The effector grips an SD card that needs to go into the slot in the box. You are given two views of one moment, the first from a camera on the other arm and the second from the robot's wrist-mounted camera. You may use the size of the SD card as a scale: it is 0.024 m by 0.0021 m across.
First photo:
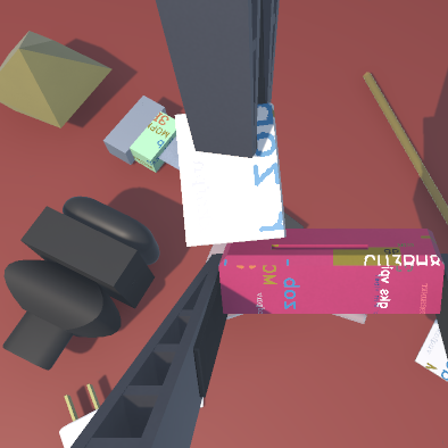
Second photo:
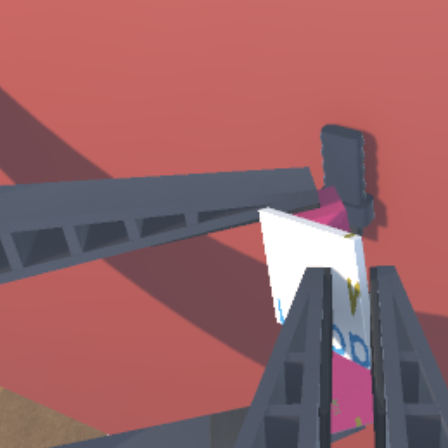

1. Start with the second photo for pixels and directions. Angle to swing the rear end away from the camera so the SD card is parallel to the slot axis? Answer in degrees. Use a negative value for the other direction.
5
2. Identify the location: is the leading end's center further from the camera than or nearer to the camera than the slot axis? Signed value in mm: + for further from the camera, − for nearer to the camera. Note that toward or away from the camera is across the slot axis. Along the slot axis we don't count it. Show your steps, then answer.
The second photo: leading end at [271, 265], slot at [314, 327]
The first photo: leading end at [236, 242], slot at [319, 247]
Let g be the gap along the axis, d the offset away from the second photo's camera, and s the offset to the right in the second photo
s ≈ -4.8 mm
In the second photo it looks -14.5 mm out along the axis: 0.54 g + 0.84 d + 0.02 s = -14.5
In the first photo it looks 1.5 mm out along the axis: 0.87 g + 0.01 d + 0.49 s = 1.5
Solving: g = 4.7 mm, d = -20.1 mm
Answer: -20.1
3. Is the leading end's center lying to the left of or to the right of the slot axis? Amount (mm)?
left, 4.8 mm
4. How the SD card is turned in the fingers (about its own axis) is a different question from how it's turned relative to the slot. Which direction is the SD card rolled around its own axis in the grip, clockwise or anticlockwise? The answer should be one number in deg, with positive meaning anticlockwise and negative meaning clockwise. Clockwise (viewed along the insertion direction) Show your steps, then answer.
Across its leading end, its midline runs from [262, 208] to [280, 319]
Square in the fingers, that would run from [270, 206] to [273, 321]
So it's rolled about 8° anticlockwise
Answer: 8
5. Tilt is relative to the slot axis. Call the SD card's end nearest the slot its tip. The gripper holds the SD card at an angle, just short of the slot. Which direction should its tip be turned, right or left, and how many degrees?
Right, 26 degrees
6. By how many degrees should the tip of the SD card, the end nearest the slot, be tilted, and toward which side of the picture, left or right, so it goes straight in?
26° to the right
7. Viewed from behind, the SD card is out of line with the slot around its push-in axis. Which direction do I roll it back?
Counterclockwise
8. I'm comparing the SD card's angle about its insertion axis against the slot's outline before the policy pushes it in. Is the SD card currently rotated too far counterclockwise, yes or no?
No.
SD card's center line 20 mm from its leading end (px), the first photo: [228, 158]
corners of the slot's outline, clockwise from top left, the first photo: [271, 244], [367, 244], [368, 249], [270, 249]
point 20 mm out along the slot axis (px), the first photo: [318, 173]
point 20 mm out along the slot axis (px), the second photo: [331, 380]
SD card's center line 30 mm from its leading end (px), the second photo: [359, 301]
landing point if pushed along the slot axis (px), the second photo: [269, 254]
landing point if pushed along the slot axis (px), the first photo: [237, 259]
